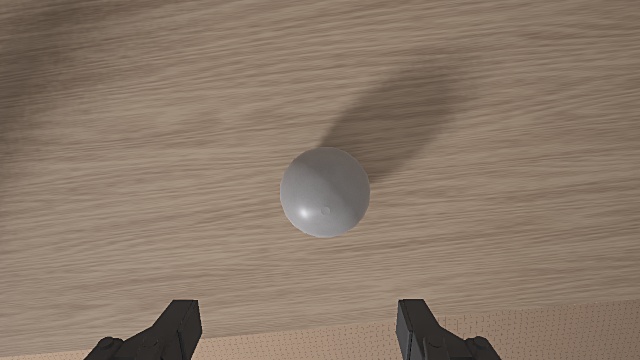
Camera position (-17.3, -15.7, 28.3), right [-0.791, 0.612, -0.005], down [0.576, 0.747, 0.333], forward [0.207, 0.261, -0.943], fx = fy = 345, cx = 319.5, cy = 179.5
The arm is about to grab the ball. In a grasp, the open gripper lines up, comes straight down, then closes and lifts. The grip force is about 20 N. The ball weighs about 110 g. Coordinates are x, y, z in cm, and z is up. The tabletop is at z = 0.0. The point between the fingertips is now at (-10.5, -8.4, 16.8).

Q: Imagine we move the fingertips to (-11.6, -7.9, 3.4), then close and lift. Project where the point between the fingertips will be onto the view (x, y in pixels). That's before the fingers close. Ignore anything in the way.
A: (324, 190)

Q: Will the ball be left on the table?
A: No.

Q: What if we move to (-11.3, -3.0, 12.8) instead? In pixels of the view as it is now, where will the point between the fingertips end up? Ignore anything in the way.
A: (375, 320)

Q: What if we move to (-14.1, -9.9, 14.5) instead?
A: (343, 216)

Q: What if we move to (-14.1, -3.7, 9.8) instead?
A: (398, 255)

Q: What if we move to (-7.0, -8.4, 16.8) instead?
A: (236, 354)
